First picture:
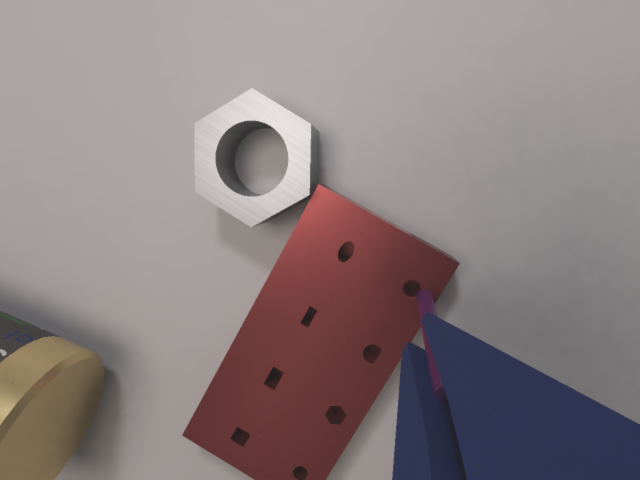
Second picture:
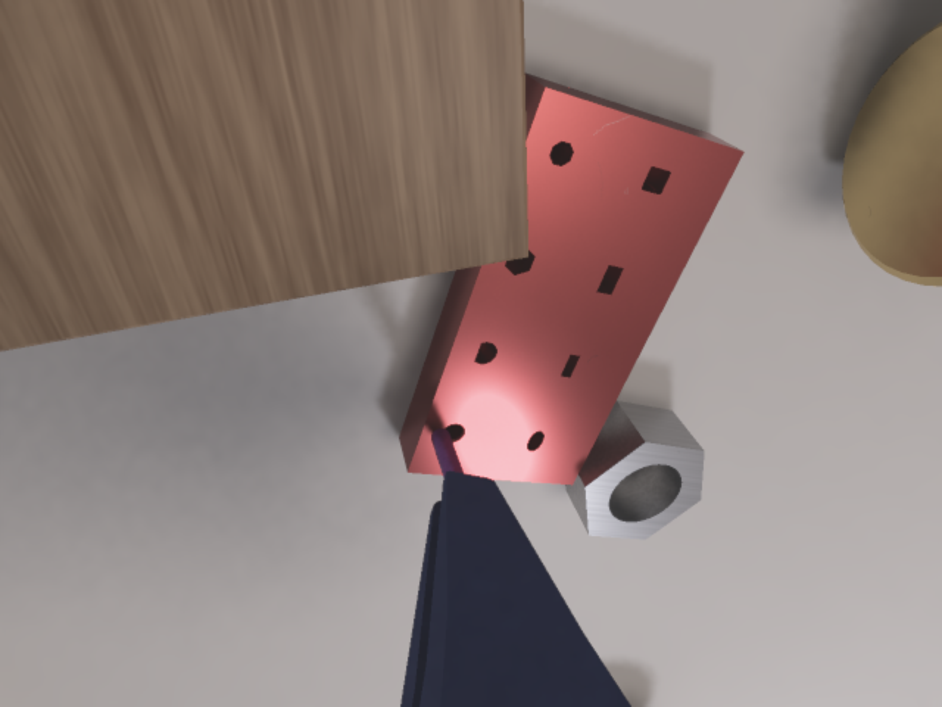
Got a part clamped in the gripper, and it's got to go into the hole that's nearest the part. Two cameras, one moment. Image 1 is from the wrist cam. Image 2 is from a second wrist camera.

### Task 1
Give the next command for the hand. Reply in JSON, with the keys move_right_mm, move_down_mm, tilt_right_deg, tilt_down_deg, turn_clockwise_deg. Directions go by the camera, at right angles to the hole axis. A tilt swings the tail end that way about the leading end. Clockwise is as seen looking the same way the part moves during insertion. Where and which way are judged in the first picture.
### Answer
{"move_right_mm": -3.8, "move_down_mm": -1.9, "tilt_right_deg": 0, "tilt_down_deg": -8, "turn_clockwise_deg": 0}
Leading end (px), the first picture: [424, 296]
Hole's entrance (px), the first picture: [412, 289]
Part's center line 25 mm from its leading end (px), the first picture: [431, 331]
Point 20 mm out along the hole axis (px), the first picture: [416, 304]
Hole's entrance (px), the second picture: [453, 433]
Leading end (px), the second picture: [440, 436]
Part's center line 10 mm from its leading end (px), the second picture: [447, 457]
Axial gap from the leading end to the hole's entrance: 2.0 mm
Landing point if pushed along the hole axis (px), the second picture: [438, 432]
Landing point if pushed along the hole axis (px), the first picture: [423, 295]
